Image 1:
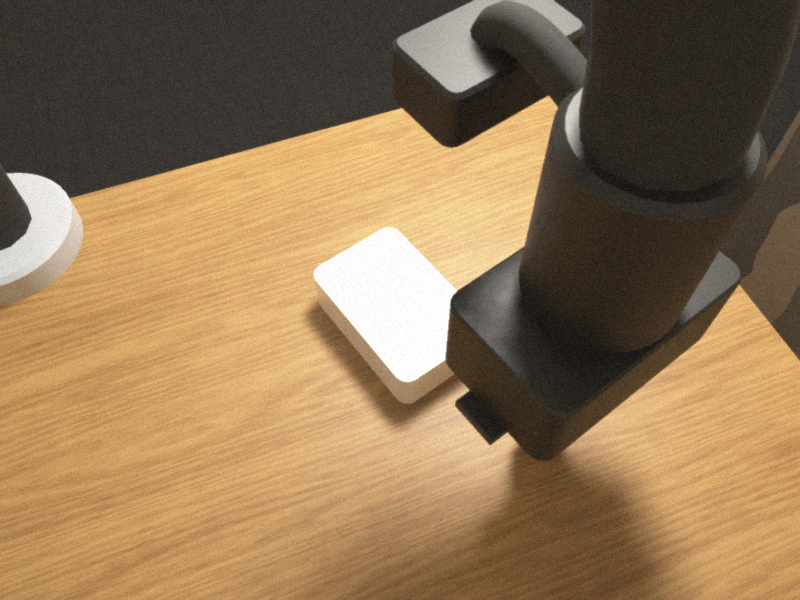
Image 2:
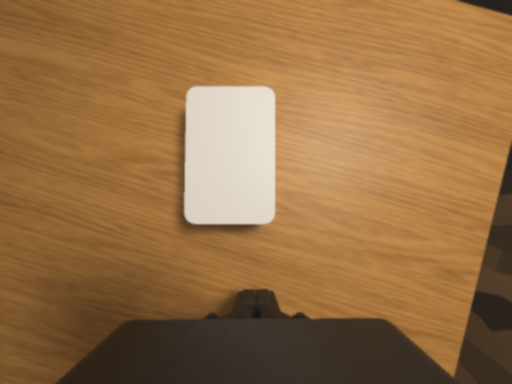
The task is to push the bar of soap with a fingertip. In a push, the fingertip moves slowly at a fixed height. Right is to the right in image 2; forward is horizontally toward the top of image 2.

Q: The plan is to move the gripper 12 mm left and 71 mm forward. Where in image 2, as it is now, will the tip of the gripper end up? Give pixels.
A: (238, 196)

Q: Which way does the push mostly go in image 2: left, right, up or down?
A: up

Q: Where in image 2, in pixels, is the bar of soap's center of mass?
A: (232, 158)

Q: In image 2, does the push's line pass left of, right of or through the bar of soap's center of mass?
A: Through it

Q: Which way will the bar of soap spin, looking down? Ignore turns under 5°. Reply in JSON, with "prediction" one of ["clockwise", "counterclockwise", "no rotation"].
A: {"prediction": "no rotation"}
